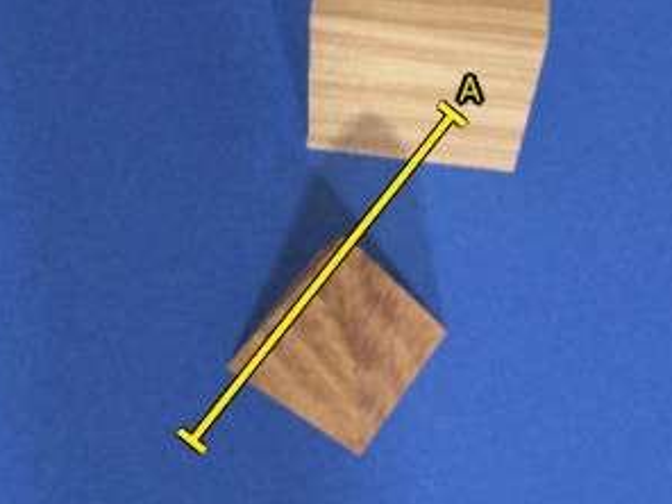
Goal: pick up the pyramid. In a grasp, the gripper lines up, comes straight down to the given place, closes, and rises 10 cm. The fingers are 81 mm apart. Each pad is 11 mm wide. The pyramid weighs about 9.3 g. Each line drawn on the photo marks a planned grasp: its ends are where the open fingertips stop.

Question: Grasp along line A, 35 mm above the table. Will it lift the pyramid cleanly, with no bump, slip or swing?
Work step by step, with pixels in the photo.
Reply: Open fingertips: (192, 440) and (452, 114)
Way in: clear.
The fingers overlap it by 5 mm from their tips.
Width at the pads: 5 mm
Once gripped, the pads press on it about 20° from head-on.
Weight: about 9.3 g
Center of mass: (339, 323), 0 mm horizontally from the middle of where it's gripped
The pads can hold that.
Answer: Yes
